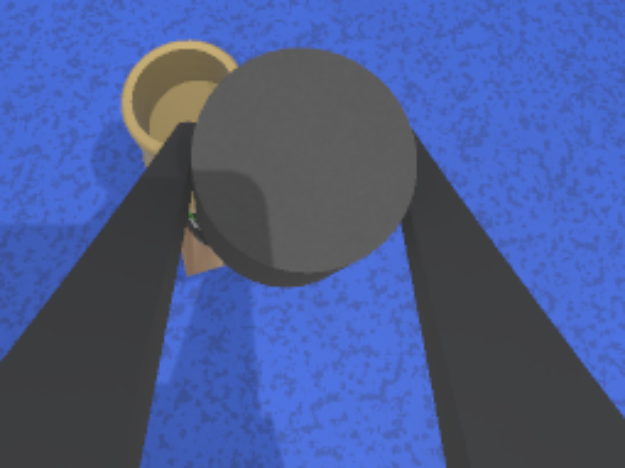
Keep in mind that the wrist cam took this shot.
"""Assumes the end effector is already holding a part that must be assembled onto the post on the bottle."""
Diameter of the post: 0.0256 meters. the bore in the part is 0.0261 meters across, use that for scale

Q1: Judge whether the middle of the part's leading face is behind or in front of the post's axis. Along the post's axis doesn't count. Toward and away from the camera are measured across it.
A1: In front
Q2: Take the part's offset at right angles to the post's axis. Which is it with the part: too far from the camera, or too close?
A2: Too close to the camera, 28.5 mm.
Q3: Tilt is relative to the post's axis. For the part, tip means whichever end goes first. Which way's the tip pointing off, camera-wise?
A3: Away from the camera.
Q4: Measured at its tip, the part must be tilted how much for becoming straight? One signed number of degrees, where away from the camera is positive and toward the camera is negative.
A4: -5°
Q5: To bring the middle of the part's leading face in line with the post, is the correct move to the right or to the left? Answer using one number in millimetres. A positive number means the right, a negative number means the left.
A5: -12.2
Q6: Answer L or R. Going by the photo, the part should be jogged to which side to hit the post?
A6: L
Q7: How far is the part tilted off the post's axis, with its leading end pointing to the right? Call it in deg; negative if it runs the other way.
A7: -6
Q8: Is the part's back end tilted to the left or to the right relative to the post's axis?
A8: Right
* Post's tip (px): (183, 95)
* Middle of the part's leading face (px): (285, 192)
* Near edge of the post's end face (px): (200, 151)
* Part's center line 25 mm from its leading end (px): (302, 158)
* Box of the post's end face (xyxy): [123, 41, 243, 154]
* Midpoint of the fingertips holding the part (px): (294, 136)
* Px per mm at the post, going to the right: 5.0
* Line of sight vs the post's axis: 23 deg
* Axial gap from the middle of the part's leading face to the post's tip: 13.4 mm
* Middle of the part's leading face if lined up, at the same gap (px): (172, 70)
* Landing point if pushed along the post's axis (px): (287, 209)
